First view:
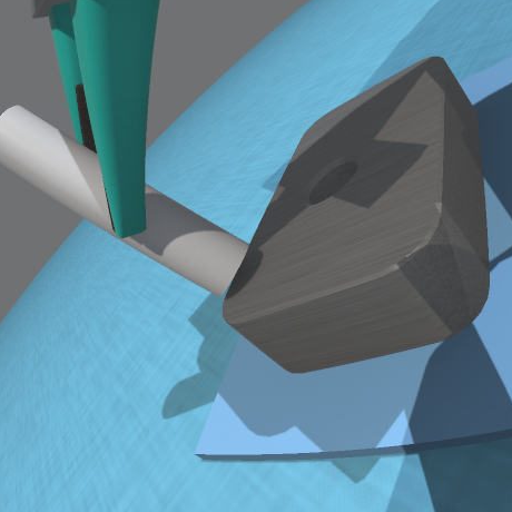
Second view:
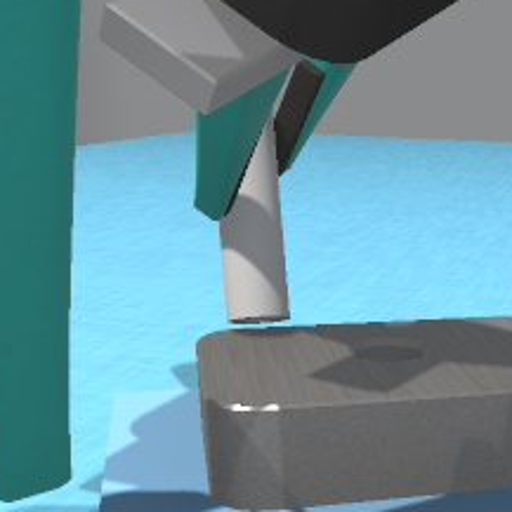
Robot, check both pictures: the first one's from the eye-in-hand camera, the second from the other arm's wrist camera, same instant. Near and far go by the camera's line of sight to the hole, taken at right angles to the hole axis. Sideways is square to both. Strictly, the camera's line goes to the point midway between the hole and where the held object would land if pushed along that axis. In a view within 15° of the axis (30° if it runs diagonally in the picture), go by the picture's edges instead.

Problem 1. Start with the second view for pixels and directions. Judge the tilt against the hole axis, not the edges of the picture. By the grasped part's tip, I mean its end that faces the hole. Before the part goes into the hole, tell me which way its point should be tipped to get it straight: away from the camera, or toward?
Away

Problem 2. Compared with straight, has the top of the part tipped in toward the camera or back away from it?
It has tipped 21 degrees back away from the camera.

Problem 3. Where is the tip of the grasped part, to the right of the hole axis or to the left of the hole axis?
Left

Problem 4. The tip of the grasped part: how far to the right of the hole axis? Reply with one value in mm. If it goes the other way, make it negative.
-26

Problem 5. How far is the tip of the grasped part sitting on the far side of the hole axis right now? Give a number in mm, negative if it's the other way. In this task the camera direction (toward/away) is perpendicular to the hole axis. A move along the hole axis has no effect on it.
14

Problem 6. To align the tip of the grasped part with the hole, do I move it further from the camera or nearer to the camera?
Nearer

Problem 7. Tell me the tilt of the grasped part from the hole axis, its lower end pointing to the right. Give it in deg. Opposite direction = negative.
3

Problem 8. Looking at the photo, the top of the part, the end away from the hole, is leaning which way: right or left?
left
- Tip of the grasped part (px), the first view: [234, 270]
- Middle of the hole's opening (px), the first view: [329, 178]
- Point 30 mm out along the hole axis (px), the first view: [241, 75]
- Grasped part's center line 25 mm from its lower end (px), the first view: [129, 209]
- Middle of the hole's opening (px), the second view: [388, 349]
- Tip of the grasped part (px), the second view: [258, 320]
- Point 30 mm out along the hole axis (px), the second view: [389, 192]
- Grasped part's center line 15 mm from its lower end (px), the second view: [252, 246]
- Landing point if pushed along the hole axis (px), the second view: [259, 331]
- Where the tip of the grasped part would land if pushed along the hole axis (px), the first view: [242, 277]

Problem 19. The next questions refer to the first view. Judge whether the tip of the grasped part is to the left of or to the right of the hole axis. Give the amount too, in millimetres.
28 mm left

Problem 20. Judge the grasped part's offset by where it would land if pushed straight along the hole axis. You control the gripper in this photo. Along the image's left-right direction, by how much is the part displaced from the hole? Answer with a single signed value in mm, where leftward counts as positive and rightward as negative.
+28 mm
